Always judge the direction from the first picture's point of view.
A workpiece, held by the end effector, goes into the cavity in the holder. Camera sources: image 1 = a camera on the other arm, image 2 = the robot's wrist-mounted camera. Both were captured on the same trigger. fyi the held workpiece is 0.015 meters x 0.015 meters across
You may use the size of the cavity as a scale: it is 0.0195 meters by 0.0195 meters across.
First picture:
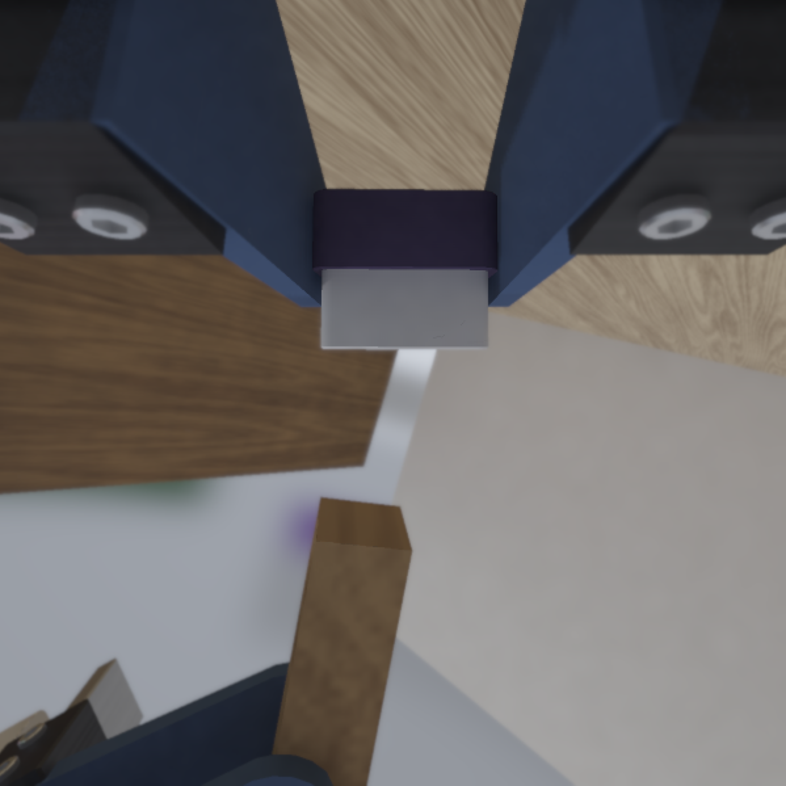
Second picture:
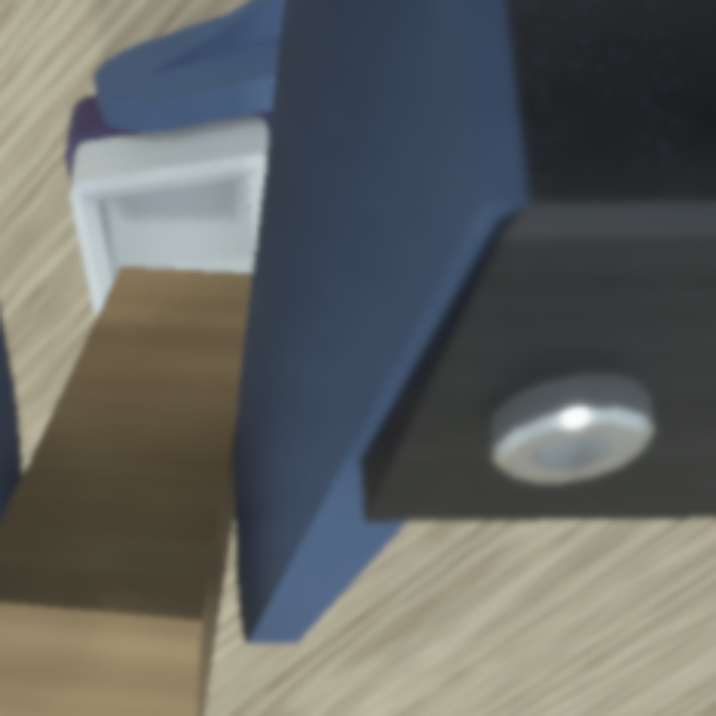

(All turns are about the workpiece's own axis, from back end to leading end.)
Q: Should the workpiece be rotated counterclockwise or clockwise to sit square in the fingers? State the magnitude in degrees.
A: 1° clockwise

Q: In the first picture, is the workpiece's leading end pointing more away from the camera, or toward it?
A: Toward
